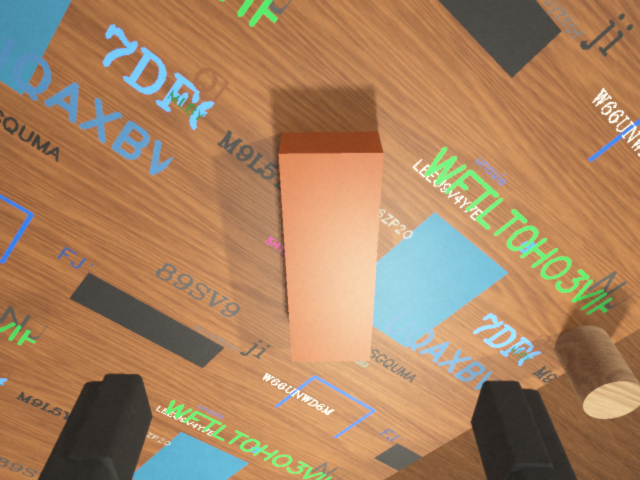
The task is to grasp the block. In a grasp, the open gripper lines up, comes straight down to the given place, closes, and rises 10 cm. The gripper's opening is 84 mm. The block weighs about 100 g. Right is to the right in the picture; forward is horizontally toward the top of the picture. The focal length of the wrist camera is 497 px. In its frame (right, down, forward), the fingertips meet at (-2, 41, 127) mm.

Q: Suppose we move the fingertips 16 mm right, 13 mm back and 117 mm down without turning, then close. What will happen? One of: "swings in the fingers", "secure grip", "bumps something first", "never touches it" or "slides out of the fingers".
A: secure grip

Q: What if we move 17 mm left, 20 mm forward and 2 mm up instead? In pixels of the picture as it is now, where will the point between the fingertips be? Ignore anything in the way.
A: (236, 350)

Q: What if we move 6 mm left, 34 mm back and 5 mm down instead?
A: (293, 457)

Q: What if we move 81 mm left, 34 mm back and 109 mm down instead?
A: (147, 254)

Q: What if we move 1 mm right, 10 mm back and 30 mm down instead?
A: (317, 341)

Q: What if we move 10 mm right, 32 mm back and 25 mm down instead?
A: (344, 398)

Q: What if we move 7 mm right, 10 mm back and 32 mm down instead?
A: (335, 335)

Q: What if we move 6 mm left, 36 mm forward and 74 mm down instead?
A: (296, 147)
